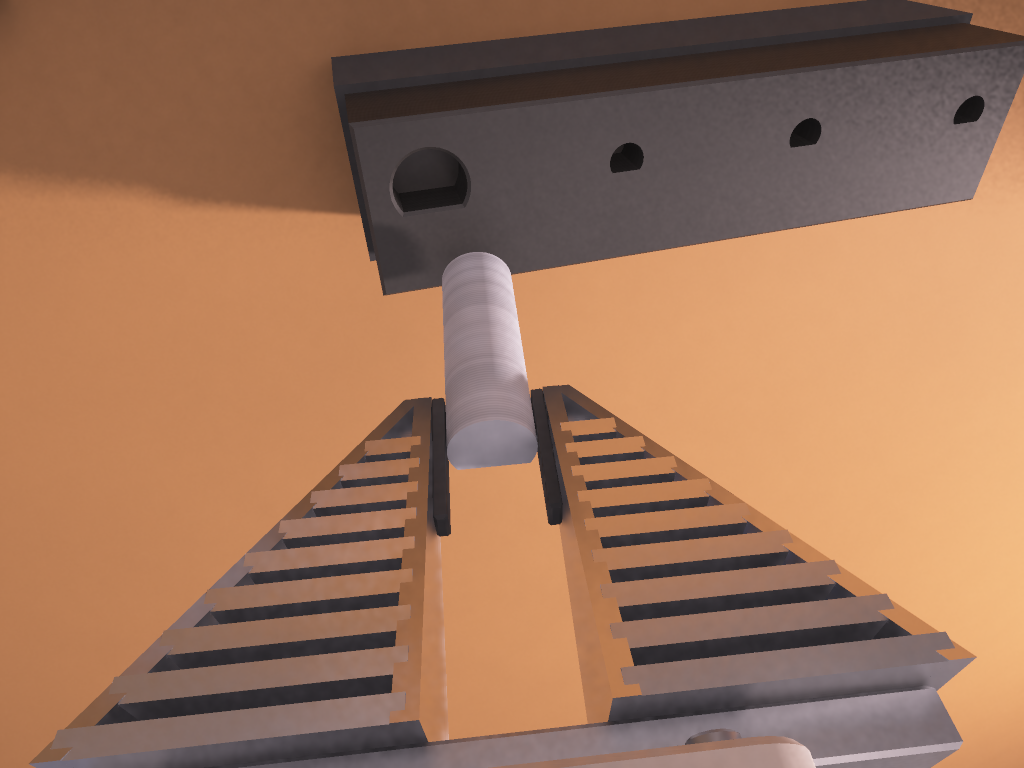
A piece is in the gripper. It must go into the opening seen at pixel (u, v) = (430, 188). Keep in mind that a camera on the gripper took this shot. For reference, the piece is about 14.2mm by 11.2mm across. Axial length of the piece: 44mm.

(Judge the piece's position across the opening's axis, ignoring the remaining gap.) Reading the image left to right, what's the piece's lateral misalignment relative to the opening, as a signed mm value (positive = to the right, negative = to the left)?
+1.8 mm

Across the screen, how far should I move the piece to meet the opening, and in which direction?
1.8 mm to the left

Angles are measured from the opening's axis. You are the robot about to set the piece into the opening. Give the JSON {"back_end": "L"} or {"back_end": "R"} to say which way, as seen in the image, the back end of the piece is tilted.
{"back_end": "L"}

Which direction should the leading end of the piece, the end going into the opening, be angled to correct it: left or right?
left

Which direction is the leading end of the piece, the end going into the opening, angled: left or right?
right

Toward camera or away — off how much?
18.3 mm away from the camera.

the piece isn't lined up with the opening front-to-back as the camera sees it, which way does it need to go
forward, toward the camera

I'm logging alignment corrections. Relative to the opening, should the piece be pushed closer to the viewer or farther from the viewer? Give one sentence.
It should be pushed closer to the viewer.

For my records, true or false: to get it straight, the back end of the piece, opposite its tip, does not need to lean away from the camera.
True

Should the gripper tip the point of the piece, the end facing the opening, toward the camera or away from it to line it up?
Away from it
